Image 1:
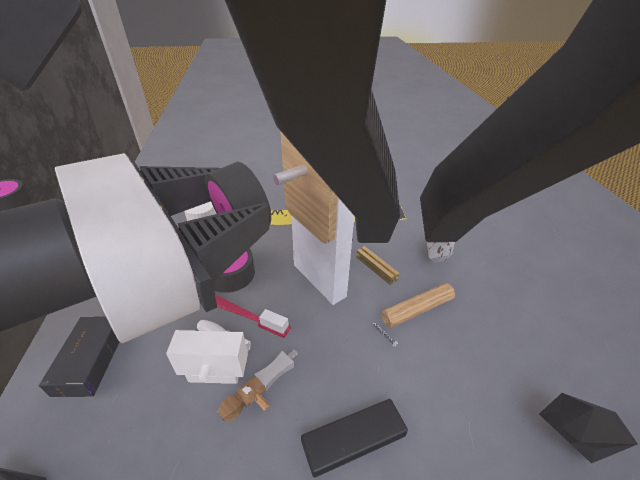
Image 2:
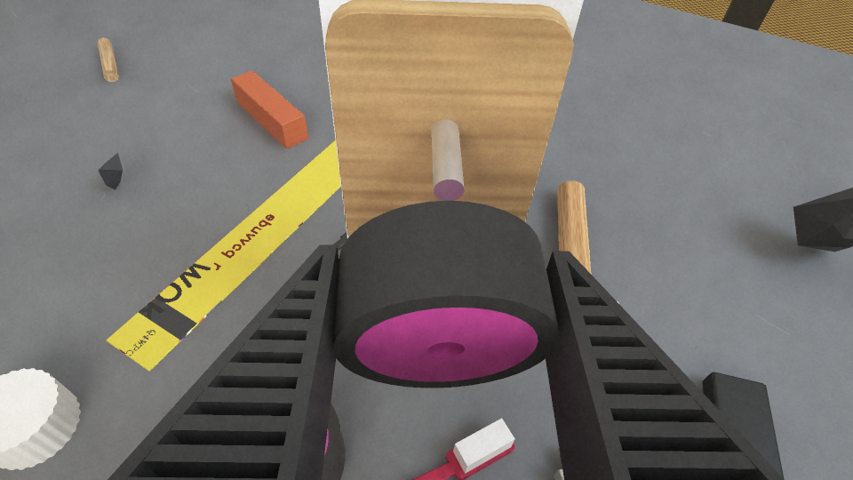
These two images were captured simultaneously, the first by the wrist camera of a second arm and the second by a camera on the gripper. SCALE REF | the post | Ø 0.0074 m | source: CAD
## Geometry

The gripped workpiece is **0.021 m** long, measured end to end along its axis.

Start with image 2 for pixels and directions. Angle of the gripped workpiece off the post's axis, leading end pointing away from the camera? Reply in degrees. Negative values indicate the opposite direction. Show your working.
If it were straight, the gripped workpiece would be seen about 52° from end-on
It's seen about 57° from end-on
Its back end leans 57 - 52 = 5° further from the camera, so its leading end points nearer to the camera
Answer: -5
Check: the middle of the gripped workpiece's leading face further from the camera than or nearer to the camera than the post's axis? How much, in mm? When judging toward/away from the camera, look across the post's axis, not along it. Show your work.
Image 2: leading end at (440, 262), post at (448, 190)
Image 1: leading end at (252, 194), post at (276, 179)
Let g be the gap along the axis, d the offset away from image 2's camera, and s the offset to the right in image 2
s ≈ -2.9 mm
In image 2 it looks 16.1 mm out along the axis: 0.7 g + 0.71 d + 0.01 s = 16.1
In image 1 it looks 4.0 mm across the axis (down is positive): 0.88 d + 0.47 s = 4.0
Solving: g = 16.9 mm, d = 6.1 mm
Answer: further, 6.1 mm
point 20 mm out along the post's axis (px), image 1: (248, 189)
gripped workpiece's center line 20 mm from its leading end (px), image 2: (445, 343)
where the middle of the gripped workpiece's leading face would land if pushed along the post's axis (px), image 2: (438, 208)
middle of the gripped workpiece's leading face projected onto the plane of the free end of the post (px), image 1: (274, 186)
